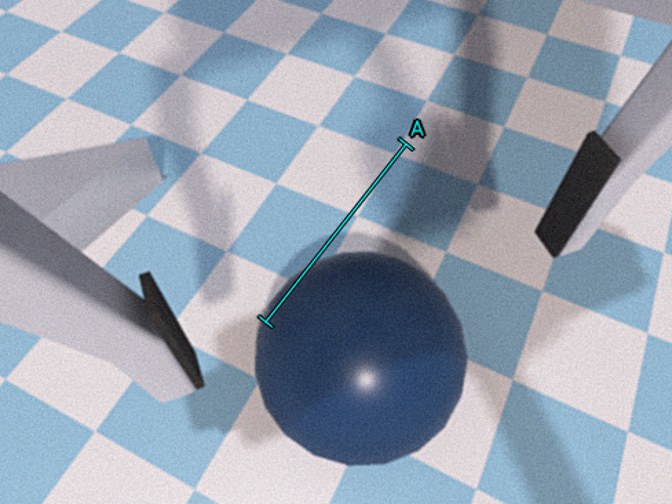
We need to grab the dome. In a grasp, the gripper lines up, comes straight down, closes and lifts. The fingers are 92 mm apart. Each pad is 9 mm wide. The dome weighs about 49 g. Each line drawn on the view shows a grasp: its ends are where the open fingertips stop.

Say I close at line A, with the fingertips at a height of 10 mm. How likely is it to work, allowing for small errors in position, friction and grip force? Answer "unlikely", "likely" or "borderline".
unlikely
